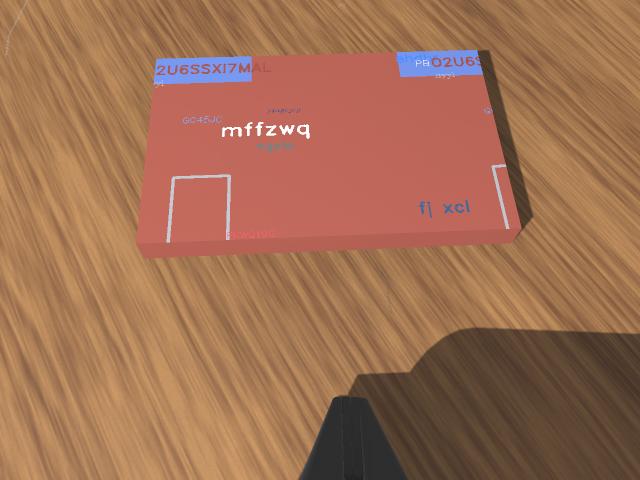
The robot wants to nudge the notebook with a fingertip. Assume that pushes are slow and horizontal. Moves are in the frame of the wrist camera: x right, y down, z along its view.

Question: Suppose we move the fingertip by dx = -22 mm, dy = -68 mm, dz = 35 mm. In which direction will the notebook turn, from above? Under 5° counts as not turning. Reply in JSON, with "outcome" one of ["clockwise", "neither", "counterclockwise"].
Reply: {"outcome": "clockwise"}
